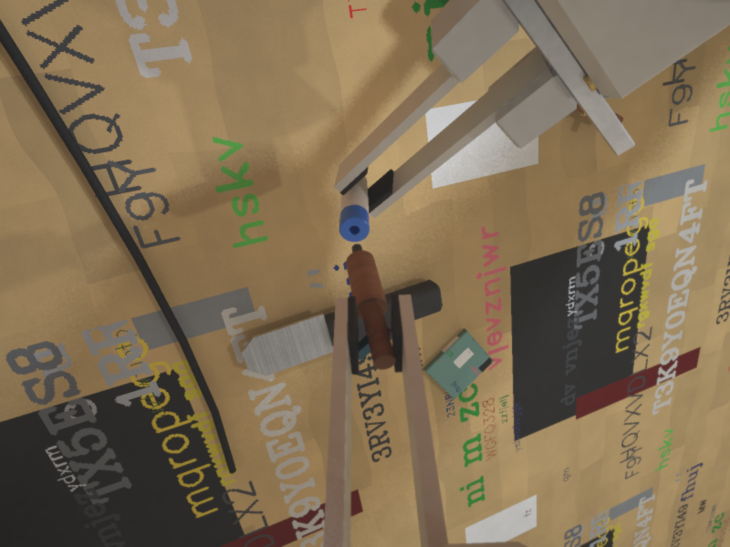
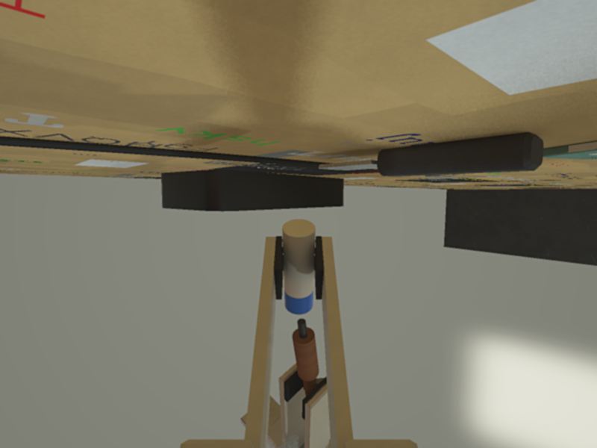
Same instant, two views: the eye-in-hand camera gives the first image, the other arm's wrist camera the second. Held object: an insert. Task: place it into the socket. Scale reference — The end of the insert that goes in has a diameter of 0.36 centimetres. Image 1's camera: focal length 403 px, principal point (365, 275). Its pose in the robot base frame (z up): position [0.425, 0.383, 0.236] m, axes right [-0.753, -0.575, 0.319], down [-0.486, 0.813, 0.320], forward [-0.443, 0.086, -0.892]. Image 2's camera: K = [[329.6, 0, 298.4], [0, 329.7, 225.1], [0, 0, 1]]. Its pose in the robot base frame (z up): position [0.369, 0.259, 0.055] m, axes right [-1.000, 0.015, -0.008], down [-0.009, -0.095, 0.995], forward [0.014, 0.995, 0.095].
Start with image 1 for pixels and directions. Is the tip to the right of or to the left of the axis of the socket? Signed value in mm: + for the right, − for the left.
0.8
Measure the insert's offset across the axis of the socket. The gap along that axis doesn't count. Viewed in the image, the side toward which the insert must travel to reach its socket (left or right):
Left
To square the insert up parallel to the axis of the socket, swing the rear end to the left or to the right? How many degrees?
left, 8°
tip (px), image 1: (356, 247)
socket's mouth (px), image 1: (354, 230)
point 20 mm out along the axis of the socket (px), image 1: (354, 265)
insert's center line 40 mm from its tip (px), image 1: (378, 335)
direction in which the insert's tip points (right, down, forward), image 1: [-0.16, -0.65, 0.74]
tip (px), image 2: (301, 321)
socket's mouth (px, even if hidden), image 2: (298, 304)
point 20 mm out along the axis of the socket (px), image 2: (298, 338)
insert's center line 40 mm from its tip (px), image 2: (310, 386)
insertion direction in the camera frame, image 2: [0.00, -0.84, -0.54]
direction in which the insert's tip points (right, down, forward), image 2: [-0.11, -0.88, -0.46]
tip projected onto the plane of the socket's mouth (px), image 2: (301, 304)
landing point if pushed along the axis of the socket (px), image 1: (356, 231)
